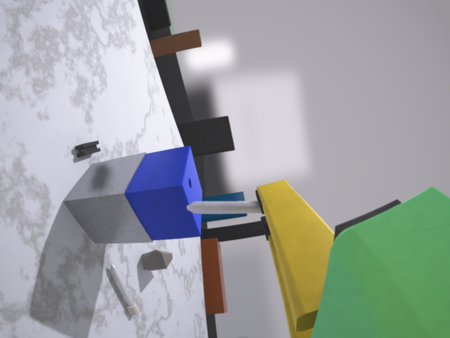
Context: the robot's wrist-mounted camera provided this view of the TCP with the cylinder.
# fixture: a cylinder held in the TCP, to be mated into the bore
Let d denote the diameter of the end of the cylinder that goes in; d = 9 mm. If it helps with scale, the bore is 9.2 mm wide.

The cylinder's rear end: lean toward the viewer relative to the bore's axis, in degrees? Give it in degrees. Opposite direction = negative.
-5
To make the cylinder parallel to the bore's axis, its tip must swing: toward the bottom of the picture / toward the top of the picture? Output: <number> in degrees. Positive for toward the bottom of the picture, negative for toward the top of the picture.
8
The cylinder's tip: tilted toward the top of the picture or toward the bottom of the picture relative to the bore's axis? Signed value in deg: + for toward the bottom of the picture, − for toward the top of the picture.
-8
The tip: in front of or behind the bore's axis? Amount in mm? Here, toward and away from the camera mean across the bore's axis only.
Can't tell exactly from this view: somewhere between 46.0 mm in front and 29.0 mm in front. A closer look or another angle would help.
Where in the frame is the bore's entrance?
(190, 183)
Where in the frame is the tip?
(187, 207)
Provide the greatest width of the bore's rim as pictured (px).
10 px
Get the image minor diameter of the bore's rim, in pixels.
2 px
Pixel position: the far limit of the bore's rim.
(191, 183)
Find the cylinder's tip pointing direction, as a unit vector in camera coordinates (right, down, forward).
[-1.00, 0.00, -0.05]
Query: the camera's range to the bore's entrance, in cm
17.5 cm
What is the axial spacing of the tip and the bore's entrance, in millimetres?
2.2 mm
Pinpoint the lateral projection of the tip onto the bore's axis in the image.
(192, 182)
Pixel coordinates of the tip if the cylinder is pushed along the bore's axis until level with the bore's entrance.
(184, 207)
